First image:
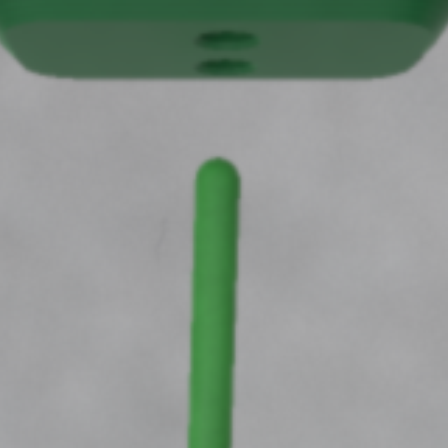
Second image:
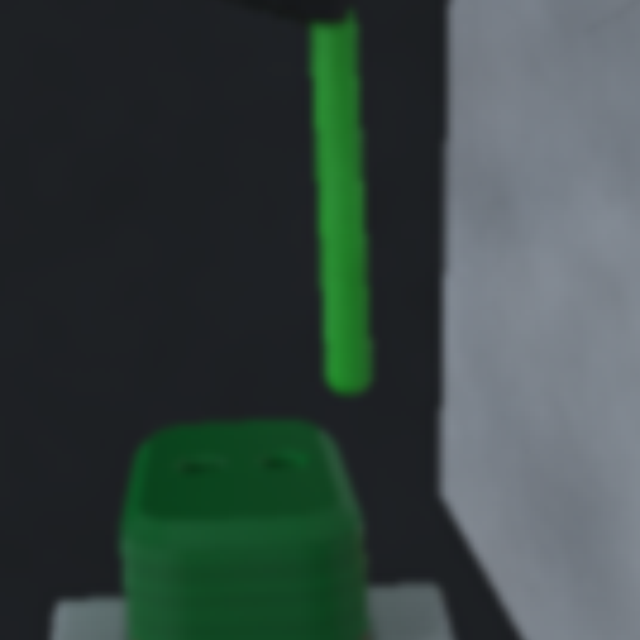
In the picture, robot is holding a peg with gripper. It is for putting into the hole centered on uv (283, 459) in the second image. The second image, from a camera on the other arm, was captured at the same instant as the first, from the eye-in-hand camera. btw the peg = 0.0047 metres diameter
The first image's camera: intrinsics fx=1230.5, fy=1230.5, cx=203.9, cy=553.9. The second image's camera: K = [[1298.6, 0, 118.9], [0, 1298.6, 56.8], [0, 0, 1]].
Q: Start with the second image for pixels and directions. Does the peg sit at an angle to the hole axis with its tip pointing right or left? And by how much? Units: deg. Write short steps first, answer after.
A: Tip at (349, 393)
30 mm back along its center line: (337, 125)
If it were straight, that would be at (328, 125)
The difference has a component of 8.5 px right
At about 9.03 px/mm, that's 8.5 / 9.03 = 0.9 mm
Its rear end leans asin(0.9 / 30) = 2° that way, so its tip points left
=> 2 degrees left

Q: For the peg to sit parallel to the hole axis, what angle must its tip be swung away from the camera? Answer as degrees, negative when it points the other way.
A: -1

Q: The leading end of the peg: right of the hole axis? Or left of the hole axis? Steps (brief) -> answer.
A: Tip at (349, 393), hole at (283, 459)
Gap along the axis ≈ 7.1 mm
Pushed straight in, it lands at (354, 457)
Its miss has a component of 70.8 px right
Scale that way ≈ 9.02 px/mm
Offset = 70.8 / 9.02 = 7.8 mm
=> right

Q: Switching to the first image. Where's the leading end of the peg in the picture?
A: (218, 158)

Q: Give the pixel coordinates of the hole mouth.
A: (225, 67)

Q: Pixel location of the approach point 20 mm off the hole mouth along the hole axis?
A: (224, 279)

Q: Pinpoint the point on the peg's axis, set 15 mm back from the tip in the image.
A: (214, 305)

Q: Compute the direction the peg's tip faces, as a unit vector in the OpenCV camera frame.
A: [0.03, -0.99, -0.17]

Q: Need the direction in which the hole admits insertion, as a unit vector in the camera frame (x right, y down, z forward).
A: [0.00, -0.99, -0.14]

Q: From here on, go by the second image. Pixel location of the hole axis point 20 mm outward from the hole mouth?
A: (270, 281)

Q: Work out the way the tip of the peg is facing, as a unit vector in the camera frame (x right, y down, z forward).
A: [0.04, 1.00, -0.01]

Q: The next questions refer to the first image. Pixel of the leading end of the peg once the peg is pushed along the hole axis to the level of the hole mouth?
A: (218, 87)
